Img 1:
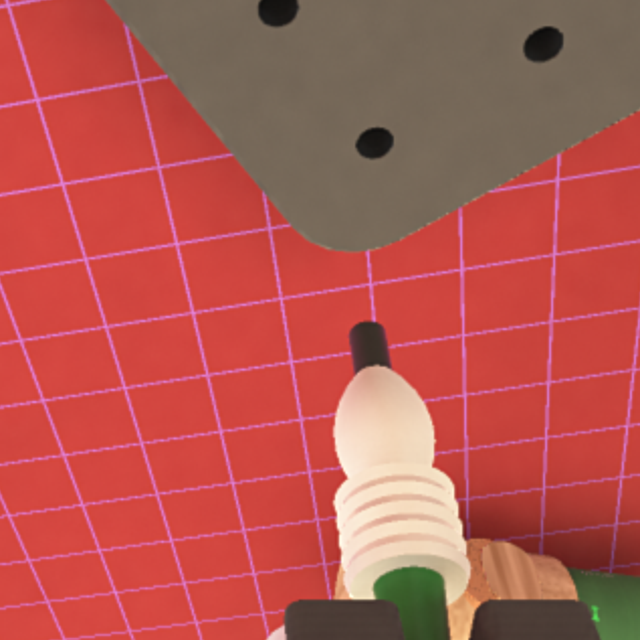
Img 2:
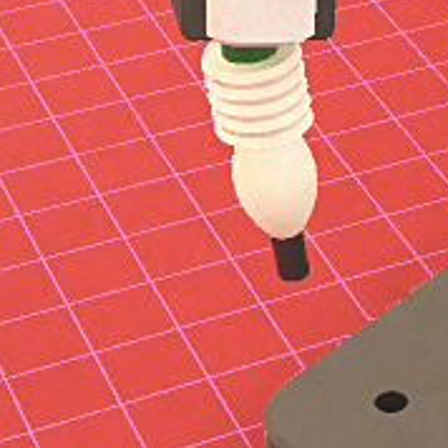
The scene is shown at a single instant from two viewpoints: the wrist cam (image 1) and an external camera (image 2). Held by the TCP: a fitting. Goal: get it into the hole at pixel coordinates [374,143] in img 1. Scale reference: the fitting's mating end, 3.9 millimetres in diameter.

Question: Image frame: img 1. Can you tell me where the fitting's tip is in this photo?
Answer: (366, 333)
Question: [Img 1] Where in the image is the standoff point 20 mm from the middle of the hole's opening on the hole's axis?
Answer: (406, 253)
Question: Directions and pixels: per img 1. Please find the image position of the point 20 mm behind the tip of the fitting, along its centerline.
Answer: (392, 485)
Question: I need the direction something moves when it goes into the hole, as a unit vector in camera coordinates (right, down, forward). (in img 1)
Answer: [-0.03, -0.67, 0.74]
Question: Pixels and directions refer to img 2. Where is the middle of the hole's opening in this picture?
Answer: (391, 401)
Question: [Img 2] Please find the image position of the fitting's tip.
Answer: (294, 272)
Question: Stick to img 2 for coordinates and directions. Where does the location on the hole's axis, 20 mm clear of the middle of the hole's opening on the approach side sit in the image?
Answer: (382, 278)
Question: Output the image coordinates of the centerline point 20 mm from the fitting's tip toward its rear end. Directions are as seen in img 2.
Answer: (266, 132)
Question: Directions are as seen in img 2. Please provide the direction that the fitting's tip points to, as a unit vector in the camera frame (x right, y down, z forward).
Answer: [0.04, 0.75, 0.66]
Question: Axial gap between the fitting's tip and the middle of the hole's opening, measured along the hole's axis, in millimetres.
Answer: 20.7 mm
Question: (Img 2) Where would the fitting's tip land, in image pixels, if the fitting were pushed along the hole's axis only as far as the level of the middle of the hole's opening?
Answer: (308, 401)
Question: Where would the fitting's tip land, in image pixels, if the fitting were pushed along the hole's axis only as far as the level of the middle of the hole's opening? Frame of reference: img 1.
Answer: (340, 216)
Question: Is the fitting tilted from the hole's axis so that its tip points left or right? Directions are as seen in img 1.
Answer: Right
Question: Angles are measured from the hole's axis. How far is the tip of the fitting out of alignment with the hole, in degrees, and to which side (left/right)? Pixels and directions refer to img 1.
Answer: 3 degrees, right
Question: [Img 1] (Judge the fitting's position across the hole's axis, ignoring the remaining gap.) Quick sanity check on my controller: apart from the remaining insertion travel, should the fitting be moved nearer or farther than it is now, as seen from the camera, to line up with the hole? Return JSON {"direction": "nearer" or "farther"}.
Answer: {"direction": "nearer"}
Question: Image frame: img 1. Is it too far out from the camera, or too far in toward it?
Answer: Too far out from the camera, 8.8 mm.
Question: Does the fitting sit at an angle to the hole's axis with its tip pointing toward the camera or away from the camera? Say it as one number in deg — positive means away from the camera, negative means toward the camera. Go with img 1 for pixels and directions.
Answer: -3
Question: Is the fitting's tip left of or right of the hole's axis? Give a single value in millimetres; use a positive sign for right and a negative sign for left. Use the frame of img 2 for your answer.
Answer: -10.5
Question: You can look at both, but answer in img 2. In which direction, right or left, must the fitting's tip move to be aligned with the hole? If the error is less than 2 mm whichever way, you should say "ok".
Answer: Right
